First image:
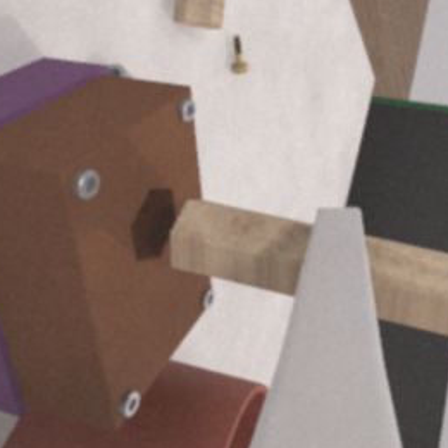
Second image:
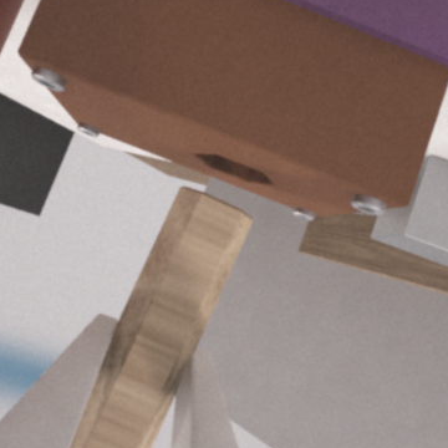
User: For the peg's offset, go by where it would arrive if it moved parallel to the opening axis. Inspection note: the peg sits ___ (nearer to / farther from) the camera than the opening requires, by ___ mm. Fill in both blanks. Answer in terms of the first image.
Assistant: Farther from, 1.0 mm

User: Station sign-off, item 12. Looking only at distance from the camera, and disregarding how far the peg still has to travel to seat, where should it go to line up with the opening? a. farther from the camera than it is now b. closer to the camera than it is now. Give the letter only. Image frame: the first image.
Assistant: b

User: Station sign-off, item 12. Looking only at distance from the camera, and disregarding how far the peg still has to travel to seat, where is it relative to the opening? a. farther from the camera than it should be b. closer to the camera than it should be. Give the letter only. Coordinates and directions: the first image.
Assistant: a

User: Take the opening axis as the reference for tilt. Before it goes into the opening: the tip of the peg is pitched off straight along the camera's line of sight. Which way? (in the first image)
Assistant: Toward the lens

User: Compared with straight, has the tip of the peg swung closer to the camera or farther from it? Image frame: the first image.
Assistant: closer

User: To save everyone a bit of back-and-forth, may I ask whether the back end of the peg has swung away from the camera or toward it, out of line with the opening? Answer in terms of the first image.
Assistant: Away

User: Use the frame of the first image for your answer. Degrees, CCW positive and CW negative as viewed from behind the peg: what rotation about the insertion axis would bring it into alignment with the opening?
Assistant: 2°

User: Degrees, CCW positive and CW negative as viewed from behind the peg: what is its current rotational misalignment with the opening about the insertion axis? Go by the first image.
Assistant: -2°

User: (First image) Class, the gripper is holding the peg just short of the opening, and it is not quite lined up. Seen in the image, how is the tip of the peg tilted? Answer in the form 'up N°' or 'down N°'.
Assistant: up 2°

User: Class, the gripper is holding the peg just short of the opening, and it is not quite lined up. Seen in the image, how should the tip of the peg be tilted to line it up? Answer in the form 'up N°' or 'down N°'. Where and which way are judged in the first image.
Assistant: down 2°

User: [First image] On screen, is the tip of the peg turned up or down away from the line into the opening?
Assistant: up
